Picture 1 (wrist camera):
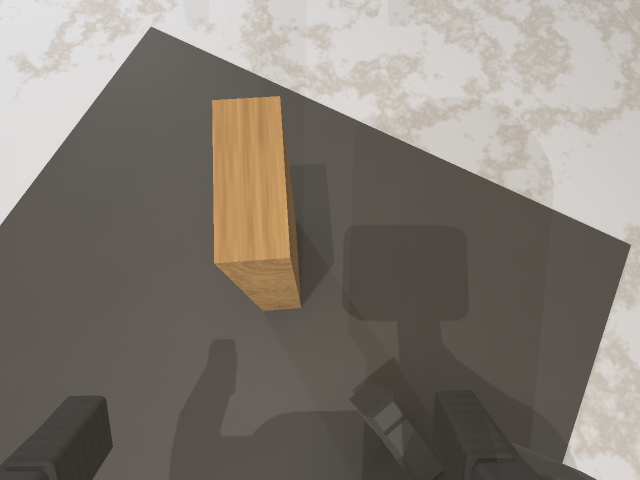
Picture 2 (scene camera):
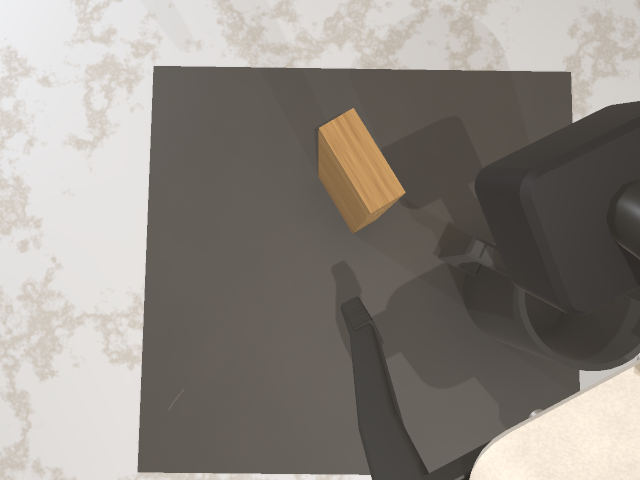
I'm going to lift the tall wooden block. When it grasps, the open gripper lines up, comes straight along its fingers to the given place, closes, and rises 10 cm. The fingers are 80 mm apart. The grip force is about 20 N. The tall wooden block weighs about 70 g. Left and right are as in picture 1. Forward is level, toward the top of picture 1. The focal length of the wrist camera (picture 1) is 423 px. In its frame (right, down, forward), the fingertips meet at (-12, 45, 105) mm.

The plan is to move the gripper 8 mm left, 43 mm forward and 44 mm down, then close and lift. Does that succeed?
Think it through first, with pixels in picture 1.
Open fingertips: (159, 282) and (372, 280)
Their height above the table: 68 mm
Way in: clear.
The fingers overlap it by 17 mm from their tips.
Width at the pads: 20 mm
Once gripped, the pads press on it head-on.
Weight: about 70 g
Center of mass: (269, 233)
The pads can hold that.
Answer: Yes.

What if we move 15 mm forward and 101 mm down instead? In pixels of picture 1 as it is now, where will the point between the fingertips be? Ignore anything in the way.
(292, 358)

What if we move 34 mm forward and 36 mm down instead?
(285, 300)

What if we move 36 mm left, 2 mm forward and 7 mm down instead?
(138, 409)

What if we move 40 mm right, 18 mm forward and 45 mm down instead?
(396, 350)

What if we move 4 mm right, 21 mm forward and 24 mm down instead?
(295, 337)

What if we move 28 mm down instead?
(281, 407)

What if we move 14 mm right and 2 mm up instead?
(331, 420)

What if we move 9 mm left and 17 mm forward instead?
(240, 350)
